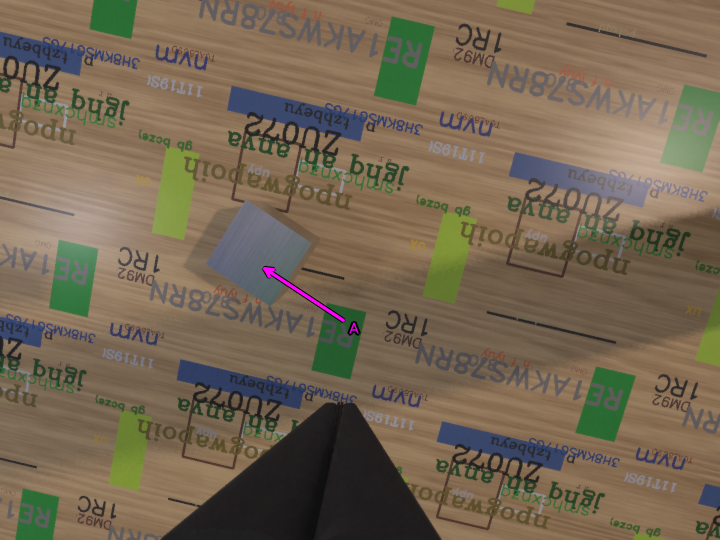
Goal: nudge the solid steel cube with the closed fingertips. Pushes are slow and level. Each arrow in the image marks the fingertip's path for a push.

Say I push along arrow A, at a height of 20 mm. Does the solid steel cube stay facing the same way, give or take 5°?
No
